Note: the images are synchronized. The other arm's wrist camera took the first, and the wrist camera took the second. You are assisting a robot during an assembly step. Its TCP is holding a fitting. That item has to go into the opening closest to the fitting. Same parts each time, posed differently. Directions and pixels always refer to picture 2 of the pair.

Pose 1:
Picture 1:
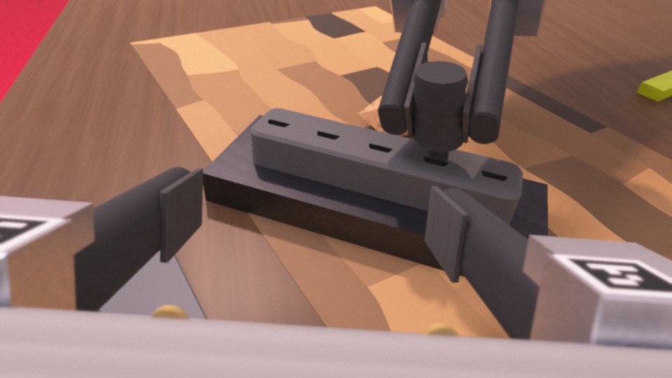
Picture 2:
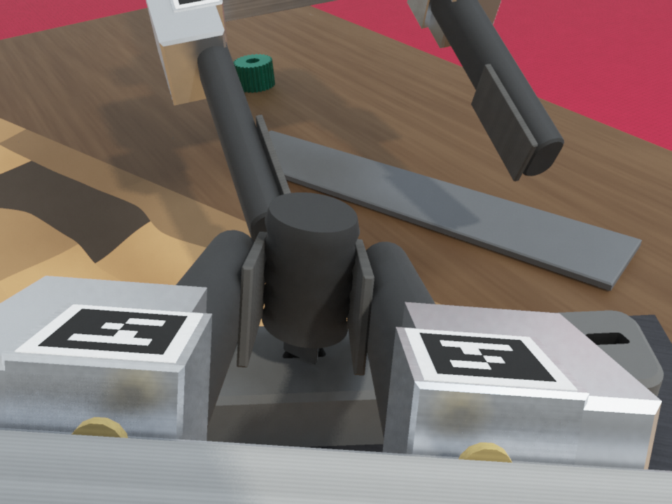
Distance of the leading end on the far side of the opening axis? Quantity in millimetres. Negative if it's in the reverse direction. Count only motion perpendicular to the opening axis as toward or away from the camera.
-2.1

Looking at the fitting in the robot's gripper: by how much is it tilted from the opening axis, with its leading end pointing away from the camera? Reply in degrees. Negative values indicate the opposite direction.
-3

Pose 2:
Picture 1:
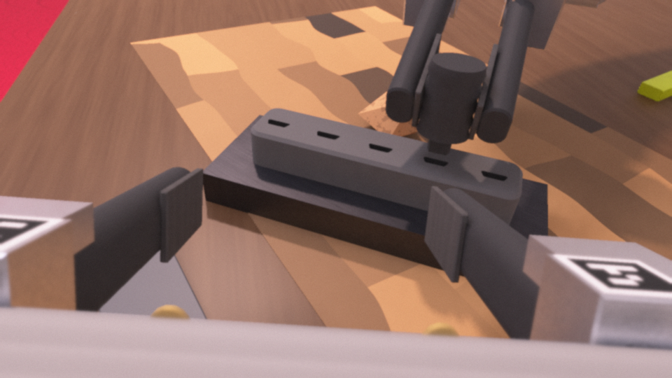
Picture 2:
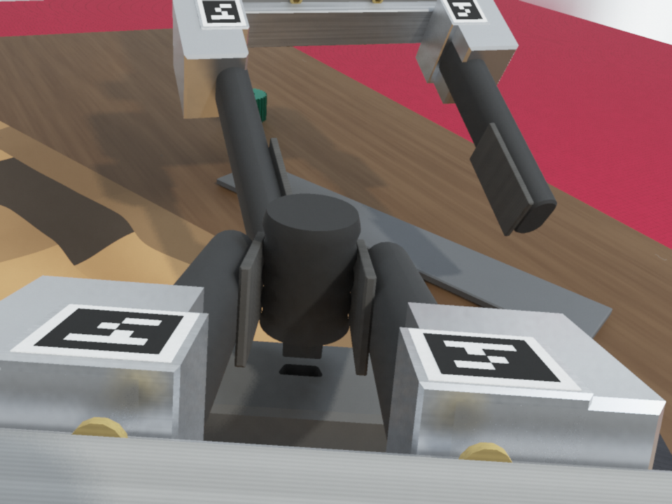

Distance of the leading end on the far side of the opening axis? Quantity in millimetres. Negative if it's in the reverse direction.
0.0

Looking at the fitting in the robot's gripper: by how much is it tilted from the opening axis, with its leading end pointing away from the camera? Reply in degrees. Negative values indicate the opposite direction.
0
